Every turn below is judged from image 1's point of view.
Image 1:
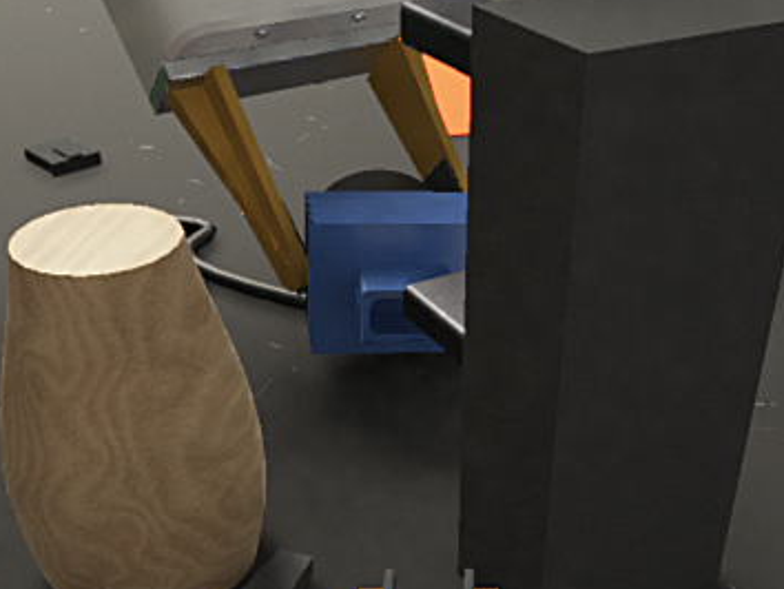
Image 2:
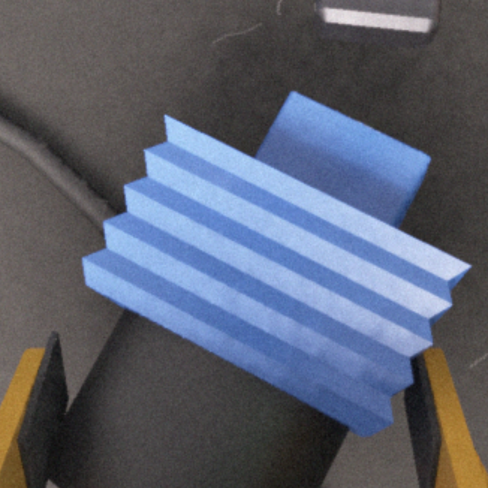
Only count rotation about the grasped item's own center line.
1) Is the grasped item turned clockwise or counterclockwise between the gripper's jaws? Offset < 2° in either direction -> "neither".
Clockwise
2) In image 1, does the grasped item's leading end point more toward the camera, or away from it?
Toward
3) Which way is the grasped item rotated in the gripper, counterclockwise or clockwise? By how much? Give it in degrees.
Clockwise, 4°
